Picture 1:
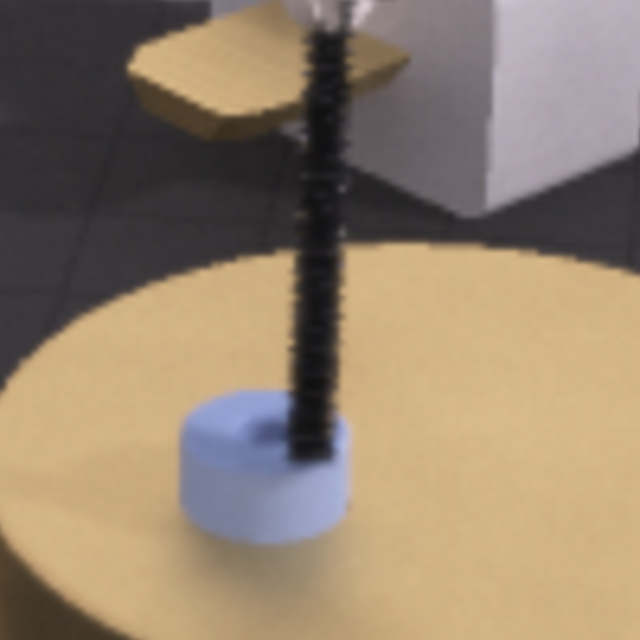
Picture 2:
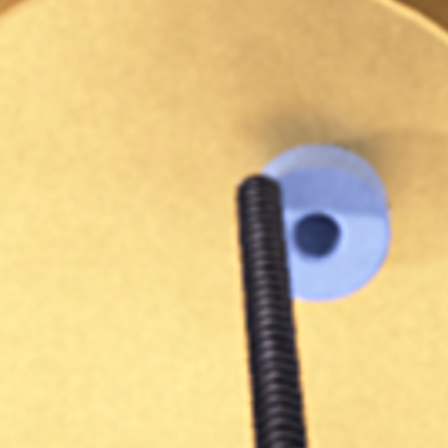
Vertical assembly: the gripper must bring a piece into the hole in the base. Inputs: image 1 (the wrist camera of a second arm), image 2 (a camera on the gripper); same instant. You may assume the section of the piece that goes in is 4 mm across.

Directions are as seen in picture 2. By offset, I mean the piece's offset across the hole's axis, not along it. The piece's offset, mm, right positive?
-5.3 mm
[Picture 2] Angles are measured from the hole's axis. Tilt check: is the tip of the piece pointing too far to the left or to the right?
left
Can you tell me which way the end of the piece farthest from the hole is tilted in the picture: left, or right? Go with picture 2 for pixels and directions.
Right
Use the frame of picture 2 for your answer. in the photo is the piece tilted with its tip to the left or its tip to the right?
left
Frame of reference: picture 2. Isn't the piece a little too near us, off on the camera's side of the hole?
Yes
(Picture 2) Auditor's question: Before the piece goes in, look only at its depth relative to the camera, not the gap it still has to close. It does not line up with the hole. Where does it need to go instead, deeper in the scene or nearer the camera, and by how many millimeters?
Deeper in the scene, 4.0 mm
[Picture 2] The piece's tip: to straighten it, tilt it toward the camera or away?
Away, by 19°.
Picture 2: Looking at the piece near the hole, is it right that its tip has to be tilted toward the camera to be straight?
No
